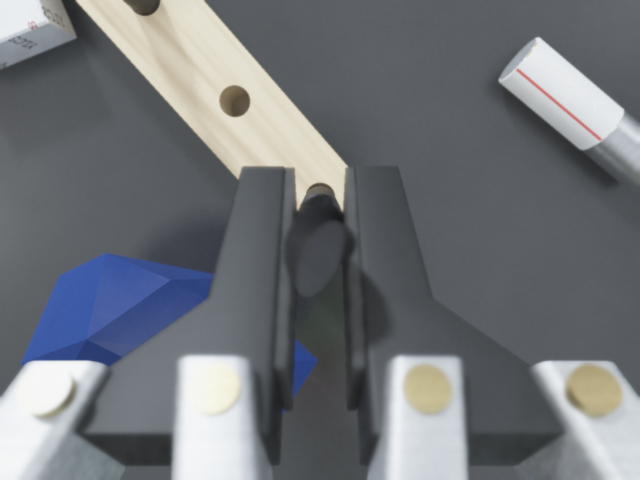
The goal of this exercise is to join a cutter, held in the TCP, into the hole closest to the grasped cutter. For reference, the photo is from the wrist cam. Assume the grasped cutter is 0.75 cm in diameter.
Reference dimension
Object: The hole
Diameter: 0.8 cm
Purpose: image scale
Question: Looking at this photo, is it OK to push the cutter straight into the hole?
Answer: Yes. It's lined up and straight, so push it straight in.
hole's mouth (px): [320, 197]
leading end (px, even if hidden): [320, 202]
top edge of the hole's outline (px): [320, 182]
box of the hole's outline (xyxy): [305, 182, 335, 213]
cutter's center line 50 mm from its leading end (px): [320, 232]
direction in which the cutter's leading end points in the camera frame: [0.00, -0.15, 0.99]

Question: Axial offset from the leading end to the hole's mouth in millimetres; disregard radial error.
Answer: Hard to tell when looking along the axis: probably 6 to 20 mm. A look from the side would help.
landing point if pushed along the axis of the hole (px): [320, 197]
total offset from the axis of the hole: 0 mm
